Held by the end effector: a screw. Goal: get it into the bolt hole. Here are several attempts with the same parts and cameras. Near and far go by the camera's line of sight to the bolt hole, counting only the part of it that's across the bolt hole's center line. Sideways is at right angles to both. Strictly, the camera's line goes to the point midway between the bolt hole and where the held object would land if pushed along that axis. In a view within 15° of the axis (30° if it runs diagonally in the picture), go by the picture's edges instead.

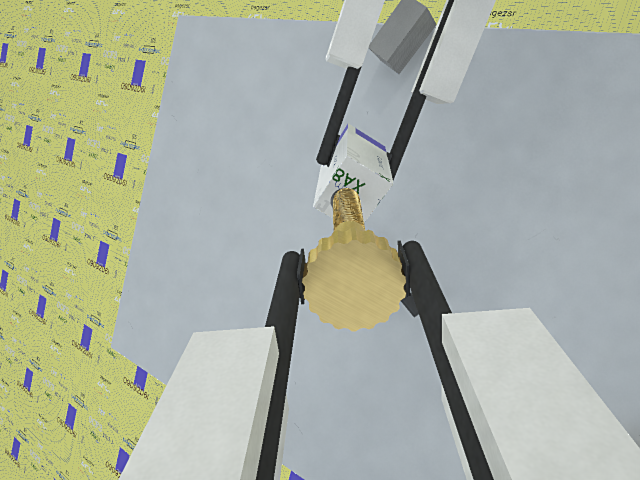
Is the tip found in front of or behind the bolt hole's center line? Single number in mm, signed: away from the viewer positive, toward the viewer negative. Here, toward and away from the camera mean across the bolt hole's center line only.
-1.3
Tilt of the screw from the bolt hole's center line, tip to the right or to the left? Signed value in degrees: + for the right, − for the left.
-2
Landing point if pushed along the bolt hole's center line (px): (346, 198)

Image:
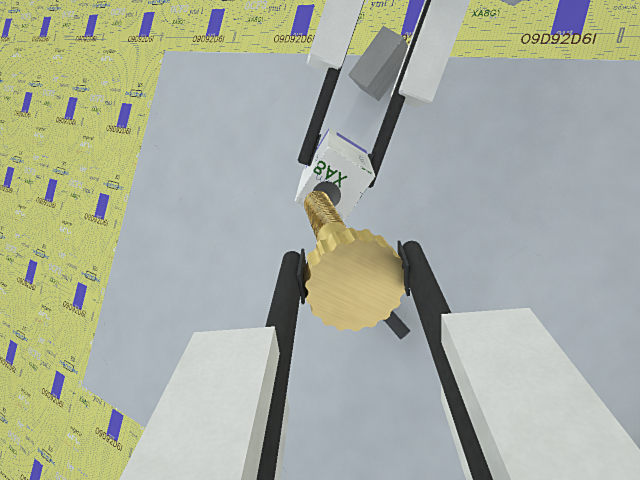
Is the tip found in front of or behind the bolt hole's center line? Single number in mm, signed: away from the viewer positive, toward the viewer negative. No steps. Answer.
3.6
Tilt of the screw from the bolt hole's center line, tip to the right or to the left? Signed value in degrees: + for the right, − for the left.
-10
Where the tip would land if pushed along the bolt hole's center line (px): (316, 202)

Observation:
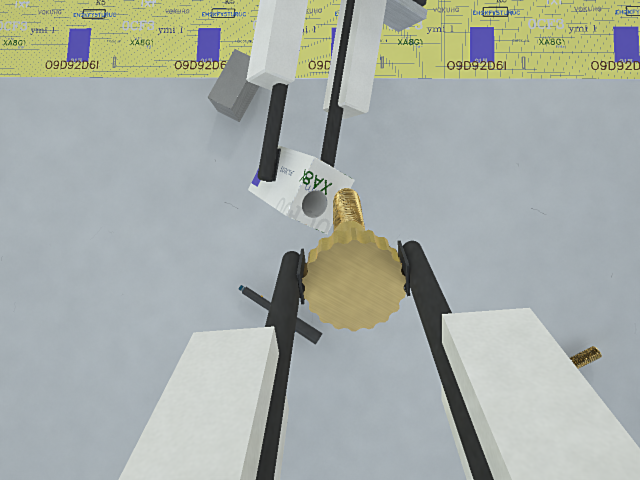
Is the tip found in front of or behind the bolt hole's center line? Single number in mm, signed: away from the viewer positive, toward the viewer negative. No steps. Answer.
8.5
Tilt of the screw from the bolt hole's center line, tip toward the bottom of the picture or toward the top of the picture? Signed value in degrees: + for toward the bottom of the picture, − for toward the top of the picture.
-17
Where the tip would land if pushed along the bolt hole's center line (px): (336, 195)

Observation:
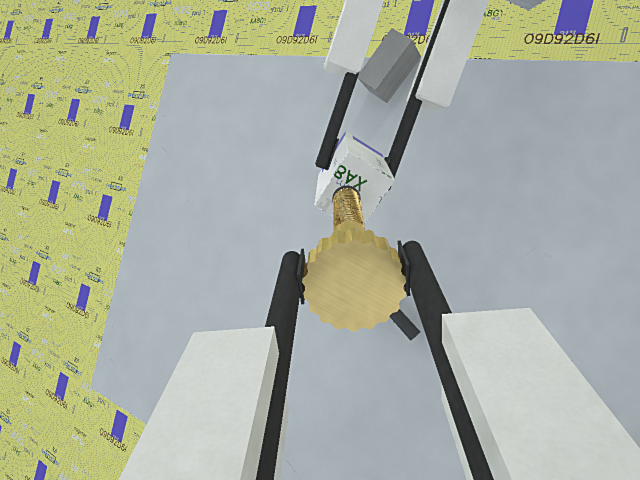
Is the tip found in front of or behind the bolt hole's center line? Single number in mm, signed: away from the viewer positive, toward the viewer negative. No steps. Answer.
0.0
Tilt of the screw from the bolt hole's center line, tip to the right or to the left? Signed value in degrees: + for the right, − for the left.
0
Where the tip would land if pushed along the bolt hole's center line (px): (346, 199)

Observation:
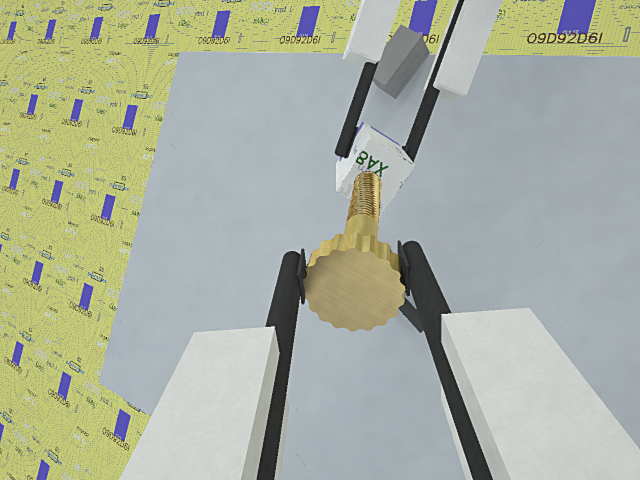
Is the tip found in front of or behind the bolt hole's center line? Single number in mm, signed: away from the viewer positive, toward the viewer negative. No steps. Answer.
-3.2
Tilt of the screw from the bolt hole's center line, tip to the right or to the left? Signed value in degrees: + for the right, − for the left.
9
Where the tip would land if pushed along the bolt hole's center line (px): (366, 178)

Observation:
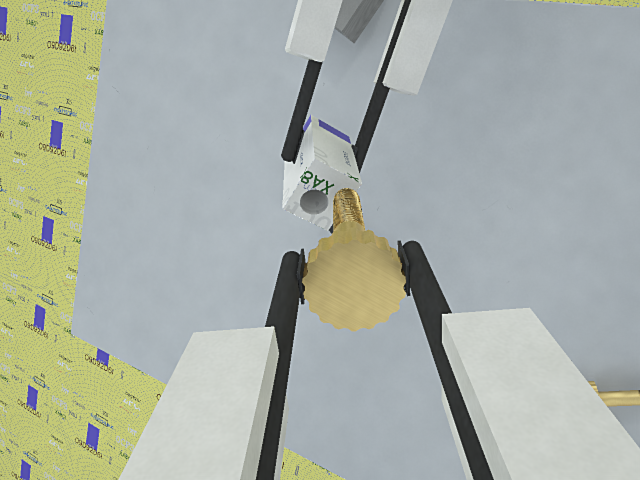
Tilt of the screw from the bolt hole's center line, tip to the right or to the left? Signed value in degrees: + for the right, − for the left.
3
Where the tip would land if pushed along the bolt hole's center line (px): (346, 198)

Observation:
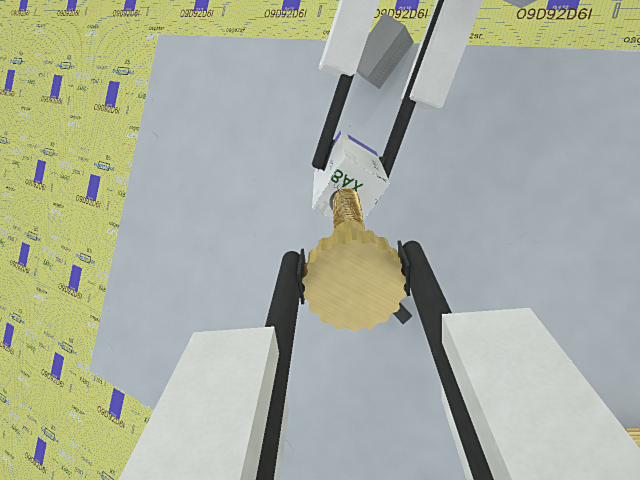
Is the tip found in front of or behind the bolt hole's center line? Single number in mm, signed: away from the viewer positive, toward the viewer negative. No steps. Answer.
-3.3
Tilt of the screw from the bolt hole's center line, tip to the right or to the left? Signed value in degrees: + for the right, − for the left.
1
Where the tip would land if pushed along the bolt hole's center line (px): (345, 195)

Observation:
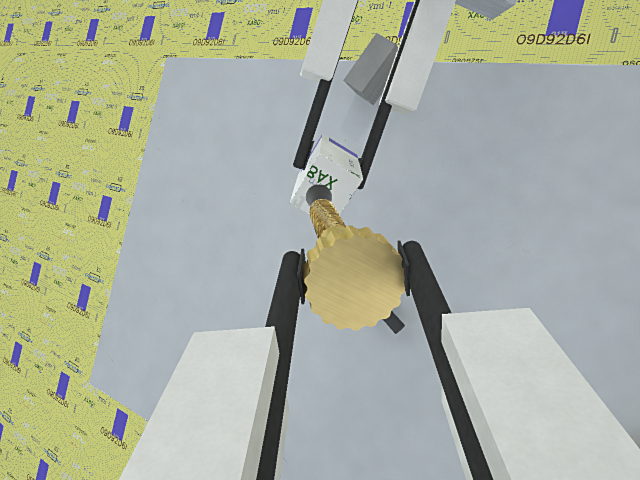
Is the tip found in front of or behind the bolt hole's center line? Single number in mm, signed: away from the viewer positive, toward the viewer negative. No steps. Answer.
1.0
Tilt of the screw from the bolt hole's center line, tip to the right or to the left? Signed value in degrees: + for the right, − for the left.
-8
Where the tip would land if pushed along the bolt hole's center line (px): (322, 199)
